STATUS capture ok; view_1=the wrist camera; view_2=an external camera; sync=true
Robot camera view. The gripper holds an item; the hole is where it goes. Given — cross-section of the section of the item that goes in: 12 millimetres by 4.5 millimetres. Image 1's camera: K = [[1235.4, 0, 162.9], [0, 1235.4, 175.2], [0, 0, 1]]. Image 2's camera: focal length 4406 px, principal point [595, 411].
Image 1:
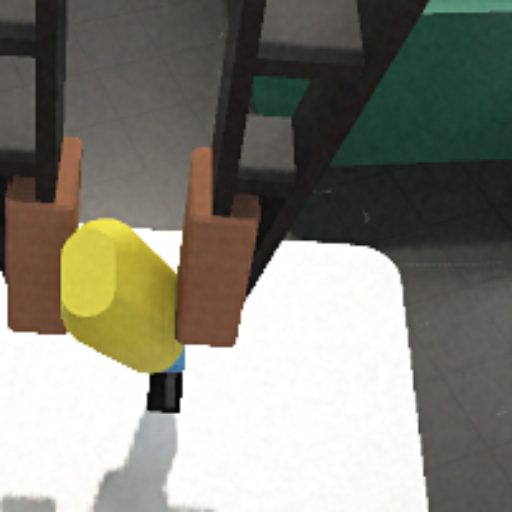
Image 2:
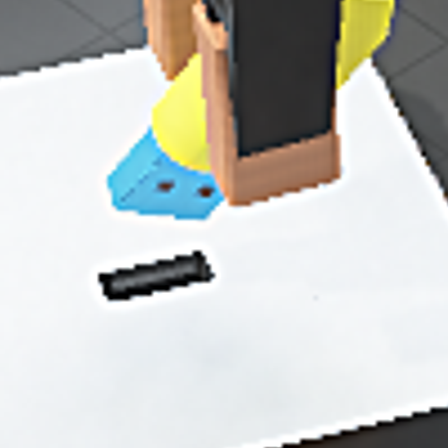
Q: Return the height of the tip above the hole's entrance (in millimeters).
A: 11.8 mm
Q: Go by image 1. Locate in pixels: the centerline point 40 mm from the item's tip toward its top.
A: [94, 277]
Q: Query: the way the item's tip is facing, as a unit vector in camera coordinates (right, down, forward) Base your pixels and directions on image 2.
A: [-0.56, 0.53, 0.64]
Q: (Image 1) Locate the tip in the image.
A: [169, 331]
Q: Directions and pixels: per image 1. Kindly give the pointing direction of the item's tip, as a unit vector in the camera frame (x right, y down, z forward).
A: [0.22, 0.27, 0.94]
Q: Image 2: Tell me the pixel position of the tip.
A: [154, 201]
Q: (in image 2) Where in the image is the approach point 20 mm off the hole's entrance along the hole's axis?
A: [152, 143]
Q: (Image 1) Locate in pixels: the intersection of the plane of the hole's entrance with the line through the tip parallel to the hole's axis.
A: [163, 376]
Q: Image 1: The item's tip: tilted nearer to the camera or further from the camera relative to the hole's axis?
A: Further
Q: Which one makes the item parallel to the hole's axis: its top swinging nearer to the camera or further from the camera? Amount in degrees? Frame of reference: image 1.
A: Further, 29°
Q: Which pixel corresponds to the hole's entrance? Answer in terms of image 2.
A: [156, 277]
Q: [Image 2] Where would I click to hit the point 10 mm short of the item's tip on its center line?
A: [199, 149]
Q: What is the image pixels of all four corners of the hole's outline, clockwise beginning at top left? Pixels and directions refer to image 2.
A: [94, 274], [202, 249], [217, 279], [108, 304]
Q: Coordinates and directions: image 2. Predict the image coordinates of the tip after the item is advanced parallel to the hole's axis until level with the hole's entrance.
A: [156, 278]
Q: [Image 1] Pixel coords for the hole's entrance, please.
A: [165, 376]
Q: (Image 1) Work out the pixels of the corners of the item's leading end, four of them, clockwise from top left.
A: [154, 290], [184, 289], [184, 372], [154, 373]
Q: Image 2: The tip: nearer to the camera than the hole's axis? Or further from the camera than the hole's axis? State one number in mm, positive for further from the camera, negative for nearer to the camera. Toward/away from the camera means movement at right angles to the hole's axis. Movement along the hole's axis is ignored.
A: -0.3
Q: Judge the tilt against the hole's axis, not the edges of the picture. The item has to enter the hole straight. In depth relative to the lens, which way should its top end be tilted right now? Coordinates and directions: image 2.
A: Away from the lens
